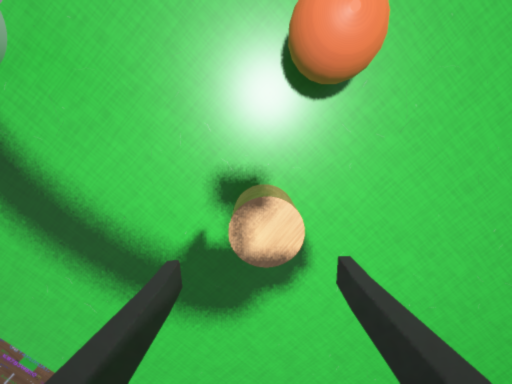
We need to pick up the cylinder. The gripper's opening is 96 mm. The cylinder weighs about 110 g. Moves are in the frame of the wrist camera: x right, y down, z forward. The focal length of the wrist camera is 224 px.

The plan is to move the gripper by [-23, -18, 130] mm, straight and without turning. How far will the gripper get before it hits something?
About 64 mm
